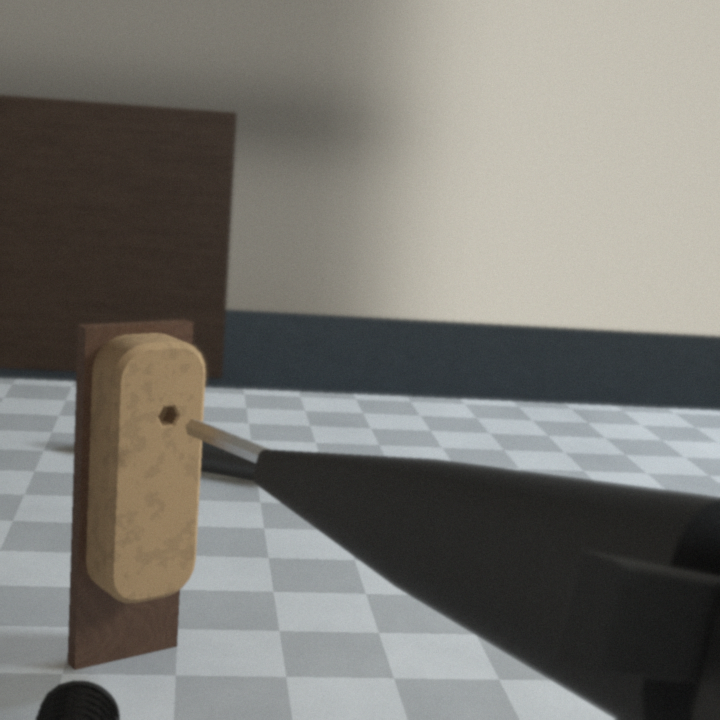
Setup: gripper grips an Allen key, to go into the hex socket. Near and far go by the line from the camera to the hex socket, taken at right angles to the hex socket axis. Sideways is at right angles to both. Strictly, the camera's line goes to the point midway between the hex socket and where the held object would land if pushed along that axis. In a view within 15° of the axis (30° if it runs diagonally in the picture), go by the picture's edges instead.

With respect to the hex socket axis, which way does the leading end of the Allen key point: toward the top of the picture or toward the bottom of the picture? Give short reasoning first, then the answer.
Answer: Leading end at (192, 427)
20 mm back along its center line: (241, 447)
If it were straight, that would be at (239, 450)
The difference has a component of 3.5 px toward the top of the picture
At about 4.71 px/mm, that's 3.5 / 4.71 = 0.7 mm
Its tail end leans asin(0.7 / 20) = 2° that way, so its leading end points toward the bottom of the picture
Answer: Down
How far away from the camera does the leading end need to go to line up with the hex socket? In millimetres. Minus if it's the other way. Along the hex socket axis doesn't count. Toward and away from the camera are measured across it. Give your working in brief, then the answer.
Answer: Leading end at (192, 427), hex socket at (168, 416)
Gap along the axis ≈ 9.4 mm
Pushed straight in, it lands at (171, 417)
Its miss has a component of 3.3 px further from the camera
Scale that way ≈ 3.66 px/mm
Offset = 3.3 / 3.66 = 0.9 mm
Answer: -0.9
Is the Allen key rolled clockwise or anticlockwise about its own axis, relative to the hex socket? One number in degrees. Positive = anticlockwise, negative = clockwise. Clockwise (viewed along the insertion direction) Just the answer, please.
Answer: -17
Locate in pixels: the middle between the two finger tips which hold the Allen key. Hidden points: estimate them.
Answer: (328, 480)
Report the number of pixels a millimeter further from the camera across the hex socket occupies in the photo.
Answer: 3.7
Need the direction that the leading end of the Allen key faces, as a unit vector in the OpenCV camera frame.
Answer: [-0.63, -0.17, 0.76]
